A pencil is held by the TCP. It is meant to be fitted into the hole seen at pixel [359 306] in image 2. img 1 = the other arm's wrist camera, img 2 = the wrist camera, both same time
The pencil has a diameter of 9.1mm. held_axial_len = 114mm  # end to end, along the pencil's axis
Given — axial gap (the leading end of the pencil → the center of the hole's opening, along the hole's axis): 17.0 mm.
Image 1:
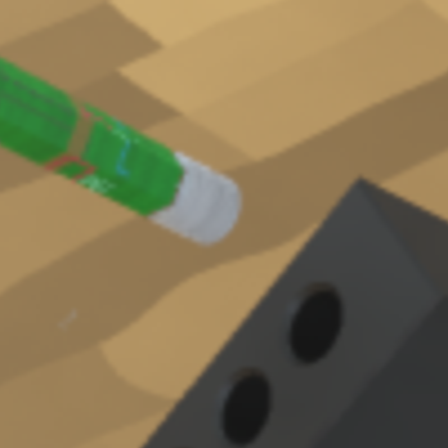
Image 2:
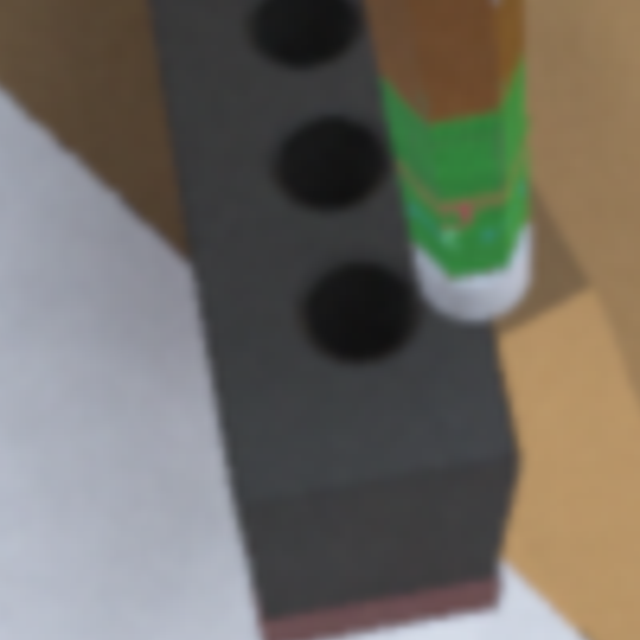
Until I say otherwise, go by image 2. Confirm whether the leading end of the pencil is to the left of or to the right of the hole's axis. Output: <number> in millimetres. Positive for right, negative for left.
9.9
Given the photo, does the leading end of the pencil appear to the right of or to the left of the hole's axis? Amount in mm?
right, 9.9 mm
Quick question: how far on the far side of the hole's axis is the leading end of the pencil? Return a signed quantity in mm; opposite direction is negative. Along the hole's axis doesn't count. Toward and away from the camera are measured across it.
-3.4
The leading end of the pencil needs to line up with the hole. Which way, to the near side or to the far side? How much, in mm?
far side, 3.4 mm
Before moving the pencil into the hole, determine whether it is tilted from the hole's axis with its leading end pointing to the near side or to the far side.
far side
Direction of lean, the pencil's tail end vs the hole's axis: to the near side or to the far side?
near side
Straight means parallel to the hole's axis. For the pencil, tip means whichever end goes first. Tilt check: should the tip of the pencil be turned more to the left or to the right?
left
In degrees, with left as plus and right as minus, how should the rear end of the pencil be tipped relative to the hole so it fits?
-4°
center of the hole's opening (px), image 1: (310, 324)
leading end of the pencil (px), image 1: (218, 213)
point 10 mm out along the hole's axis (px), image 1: (257, 302)
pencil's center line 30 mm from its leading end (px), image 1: (52, 128)
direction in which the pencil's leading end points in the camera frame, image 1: [0.65, 0.24, 0.73]
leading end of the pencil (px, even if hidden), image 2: (474, 272)
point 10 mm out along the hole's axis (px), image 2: (358, 264)
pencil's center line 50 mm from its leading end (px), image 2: (449, 31)
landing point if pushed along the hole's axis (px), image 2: (466, 343)
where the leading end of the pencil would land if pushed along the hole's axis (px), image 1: (309, 254)
